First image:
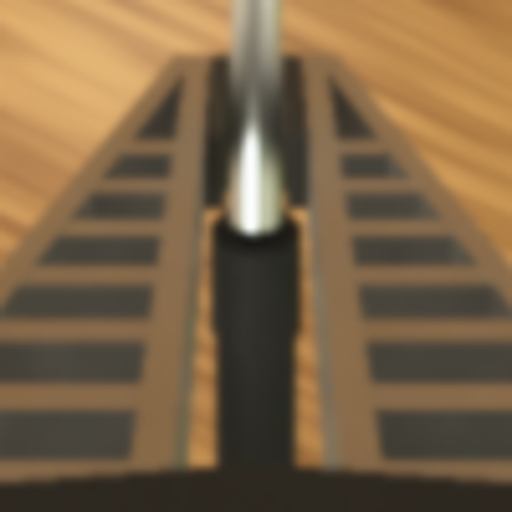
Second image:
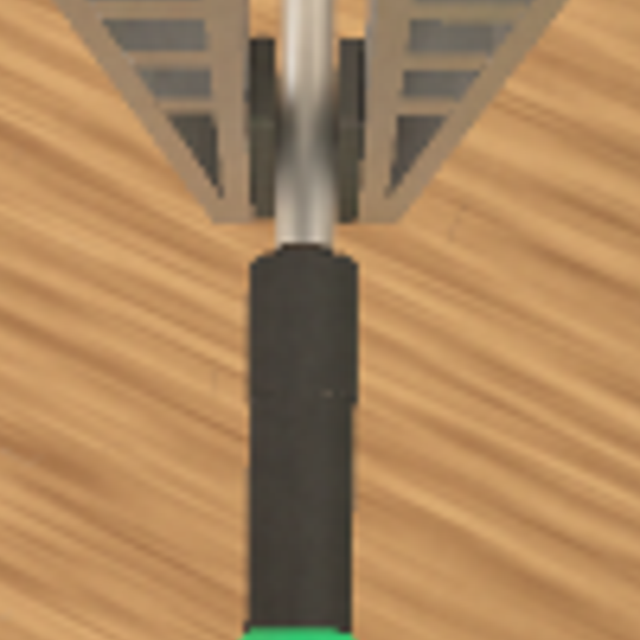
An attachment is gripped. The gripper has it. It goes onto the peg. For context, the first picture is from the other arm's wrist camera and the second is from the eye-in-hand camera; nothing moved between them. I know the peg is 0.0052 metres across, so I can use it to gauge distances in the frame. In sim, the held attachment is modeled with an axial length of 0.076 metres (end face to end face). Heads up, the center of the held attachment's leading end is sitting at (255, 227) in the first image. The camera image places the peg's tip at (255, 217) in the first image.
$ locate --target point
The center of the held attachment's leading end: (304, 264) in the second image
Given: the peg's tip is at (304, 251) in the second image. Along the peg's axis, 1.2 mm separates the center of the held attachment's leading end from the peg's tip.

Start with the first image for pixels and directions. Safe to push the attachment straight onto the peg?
Yes. It's lined up and straight, so slide it straight on.
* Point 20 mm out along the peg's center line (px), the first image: (255, 379)
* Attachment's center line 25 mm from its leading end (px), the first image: (255, 426)
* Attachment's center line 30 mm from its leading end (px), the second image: (298, 611)
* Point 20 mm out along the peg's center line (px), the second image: (300, 479)
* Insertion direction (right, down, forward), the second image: [0.02, -0.98, 0.17]
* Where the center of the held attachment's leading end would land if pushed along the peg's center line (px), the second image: (304, 251)
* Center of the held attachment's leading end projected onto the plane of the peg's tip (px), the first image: (255, 217)
